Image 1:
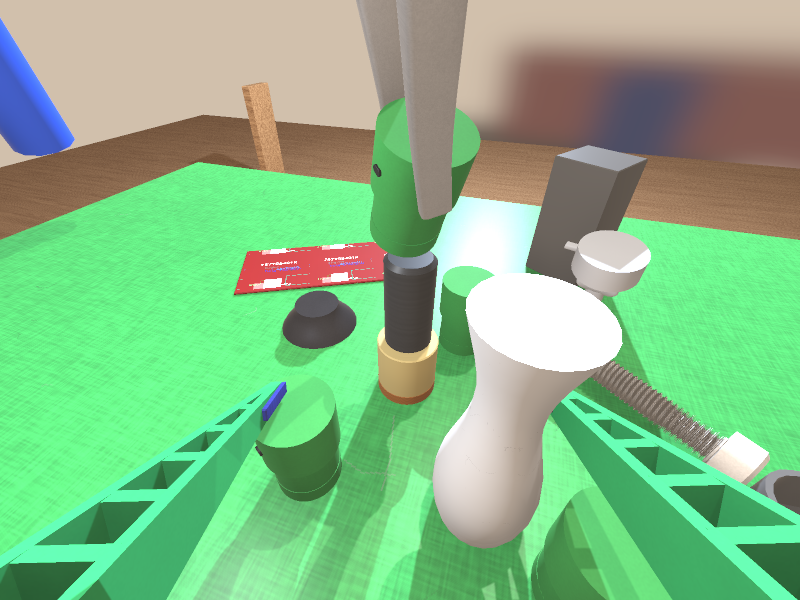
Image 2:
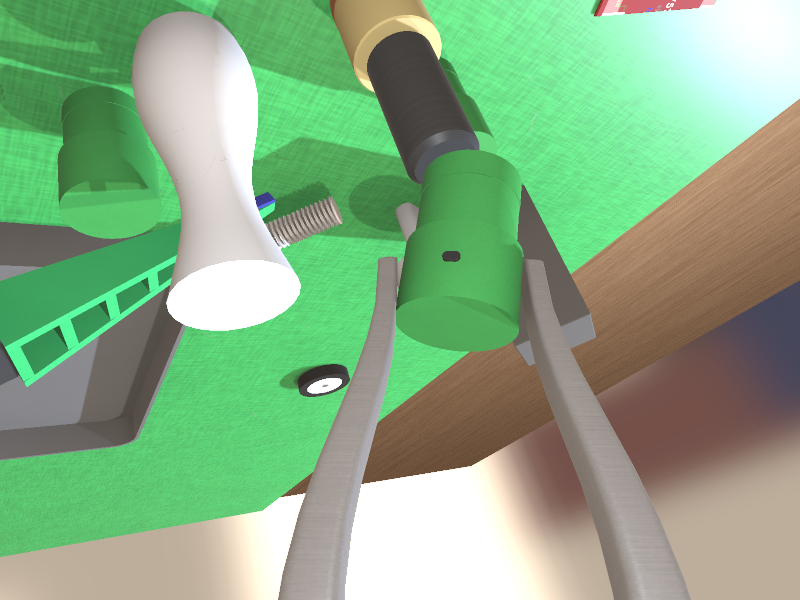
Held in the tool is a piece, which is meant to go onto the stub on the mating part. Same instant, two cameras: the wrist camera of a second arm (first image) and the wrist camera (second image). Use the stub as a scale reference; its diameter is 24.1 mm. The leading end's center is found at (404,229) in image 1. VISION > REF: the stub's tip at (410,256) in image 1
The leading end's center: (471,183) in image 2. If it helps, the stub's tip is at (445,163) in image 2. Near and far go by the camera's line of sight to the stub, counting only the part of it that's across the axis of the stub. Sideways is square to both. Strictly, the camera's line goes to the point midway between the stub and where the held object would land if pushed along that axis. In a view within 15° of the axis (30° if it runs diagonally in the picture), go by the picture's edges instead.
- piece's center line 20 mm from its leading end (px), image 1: (412,195)
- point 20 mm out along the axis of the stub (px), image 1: (412,213)
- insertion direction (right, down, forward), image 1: [-0.01, 0.79, 0.62]
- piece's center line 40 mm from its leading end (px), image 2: (458,300)
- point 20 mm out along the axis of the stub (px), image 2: (467,213)
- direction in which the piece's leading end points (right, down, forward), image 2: [0.14, -0.87, 0.46]
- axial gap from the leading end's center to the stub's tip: 11 mm
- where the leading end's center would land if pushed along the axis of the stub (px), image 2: (459,156)
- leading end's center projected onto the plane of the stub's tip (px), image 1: (403,251)

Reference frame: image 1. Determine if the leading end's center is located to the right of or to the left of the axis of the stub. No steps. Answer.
left

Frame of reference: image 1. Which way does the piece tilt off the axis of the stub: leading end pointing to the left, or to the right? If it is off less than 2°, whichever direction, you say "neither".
left

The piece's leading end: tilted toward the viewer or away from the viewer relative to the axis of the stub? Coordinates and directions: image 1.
away

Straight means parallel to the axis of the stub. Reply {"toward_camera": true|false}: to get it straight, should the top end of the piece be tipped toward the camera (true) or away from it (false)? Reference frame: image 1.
{"toward_camera": false}

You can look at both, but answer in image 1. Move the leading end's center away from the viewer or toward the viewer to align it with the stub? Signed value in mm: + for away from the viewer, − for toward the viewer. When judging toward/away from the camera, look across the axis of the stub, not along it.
-4

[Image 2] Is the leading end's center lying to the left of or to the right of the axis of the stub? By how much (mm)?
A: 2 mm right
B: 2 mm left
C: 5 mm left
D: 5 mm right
D

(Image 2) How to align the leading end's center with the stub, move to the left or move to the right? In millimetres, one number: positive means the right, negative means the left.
-5
